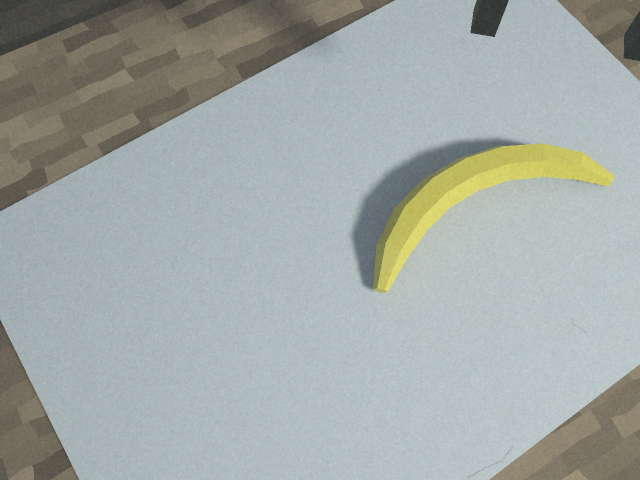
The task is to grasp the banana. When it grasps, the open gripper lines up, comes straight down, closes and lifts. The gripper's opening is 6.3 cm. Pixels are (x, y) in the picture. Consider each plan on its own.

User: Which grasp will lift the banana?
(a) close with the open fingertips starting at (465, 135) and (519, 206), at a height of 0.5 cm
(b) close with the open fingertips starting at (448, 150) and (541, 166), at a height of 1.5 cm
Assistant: (a)
